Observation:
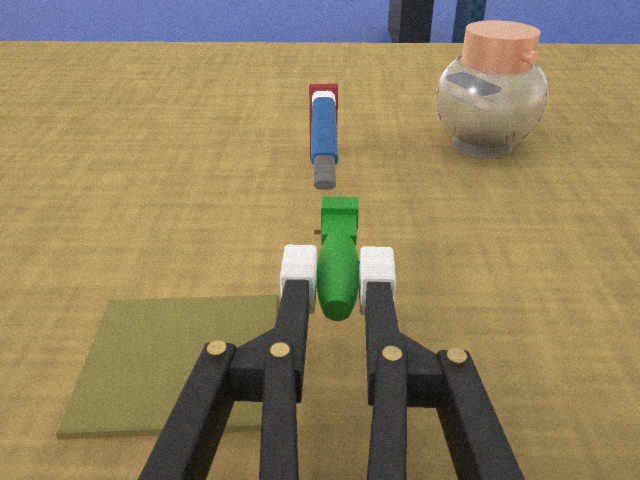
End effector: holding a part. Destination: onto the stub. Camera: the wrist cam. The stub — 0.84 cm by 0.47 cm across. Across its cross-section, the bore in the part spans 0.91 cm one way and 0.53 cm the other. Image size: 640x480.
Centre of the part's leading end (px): (339, 207)
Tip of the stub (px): (324, 184)
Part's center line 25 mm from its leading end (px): (338, 247)
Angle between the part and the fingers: 0 degrees
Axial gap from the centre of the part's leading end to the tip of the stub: 6.8 mm
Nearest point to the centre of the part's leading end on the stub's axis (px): (325, 194)
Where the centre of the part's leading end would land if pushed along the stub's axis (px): (339, 197)
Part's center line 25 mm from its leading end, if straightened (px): (342, 247)

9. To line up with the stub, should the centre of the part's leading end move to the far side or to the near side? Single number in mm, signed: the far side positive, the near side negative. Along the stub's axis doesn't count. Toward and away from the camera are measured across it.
-5.8

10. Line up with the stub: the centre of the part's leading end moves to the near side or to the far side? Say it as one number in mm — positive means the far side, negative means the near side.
-5.8

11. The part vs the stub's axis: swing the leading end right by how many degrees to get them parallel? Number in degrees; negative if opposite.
-3

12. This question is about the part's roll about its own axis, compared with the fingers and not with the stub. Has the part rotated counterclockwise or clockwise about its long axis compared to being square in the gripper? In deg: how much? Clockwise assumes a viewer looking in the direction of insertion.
0 degrees
